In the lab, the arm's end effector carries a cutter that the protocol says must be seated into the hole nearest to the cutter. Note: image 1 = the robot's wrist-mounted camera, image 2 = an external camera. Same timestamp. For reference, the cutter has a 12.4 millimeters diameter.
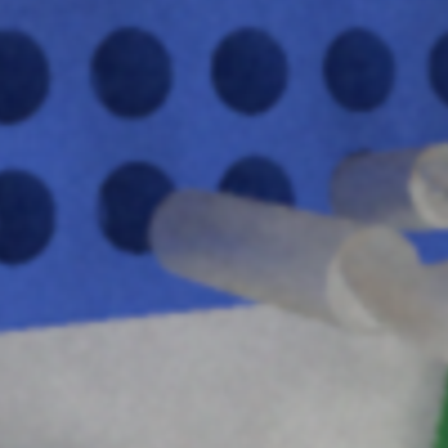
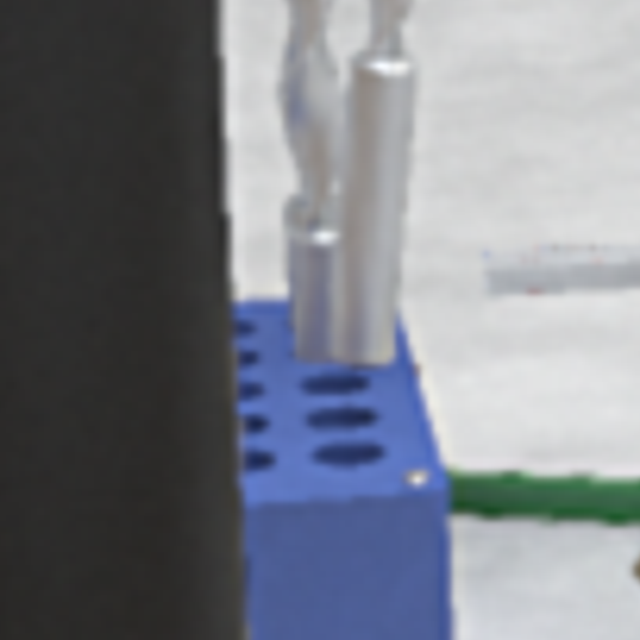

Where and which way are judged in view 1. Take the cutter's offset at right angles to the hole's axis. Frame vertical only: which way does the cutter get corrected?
Toward the top
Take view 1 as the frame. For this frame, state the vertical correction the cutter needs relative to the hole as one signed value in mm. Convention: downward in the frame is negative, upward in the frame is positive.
+4.0 mm
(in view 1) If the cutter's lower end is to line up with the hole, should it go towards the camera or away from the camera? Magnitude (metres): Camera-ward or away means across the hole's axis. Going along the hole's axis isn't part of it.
Towards, 0.0036 m
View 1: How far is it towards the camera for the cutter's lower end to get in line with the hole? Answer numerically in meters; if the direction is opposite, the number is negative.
+0.0036
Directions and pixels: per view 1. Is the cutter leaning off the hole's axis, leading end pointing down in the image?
No
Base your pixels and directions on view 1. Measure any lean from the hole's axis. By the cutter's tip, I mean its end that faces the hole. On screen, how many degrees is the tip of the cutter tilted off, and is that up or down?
7°, up
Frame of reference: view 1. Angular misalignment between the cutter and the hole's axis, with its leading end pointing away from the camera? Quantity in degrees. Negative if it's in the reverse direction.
+1
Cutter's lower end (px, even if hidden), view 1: [187, 231]
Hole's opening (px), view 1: [137, 207]
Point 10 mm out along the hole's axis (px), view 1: [163, 205]
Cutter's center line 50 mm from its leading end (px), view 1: [354, 276]
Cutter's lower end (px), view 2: [359, 360]
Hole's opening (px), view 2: [341, 418]
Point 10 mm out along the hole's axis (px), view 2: [338, 365]
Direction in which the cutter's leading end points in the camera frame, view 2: [-0.06, 0.93, 0.37]
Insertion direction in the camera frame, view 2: [0.06, 0.93, 0.36]
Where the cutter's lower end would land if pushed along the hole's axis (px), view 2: [361, 410]
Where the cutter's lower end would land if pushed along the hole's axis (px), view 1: [162, 233]
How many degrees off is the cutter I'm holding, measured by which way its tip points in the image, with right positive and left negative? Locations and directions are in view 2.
-7°
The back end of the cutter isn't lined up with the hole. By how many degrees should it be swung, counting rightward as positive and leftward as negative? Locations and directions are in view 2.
-7°
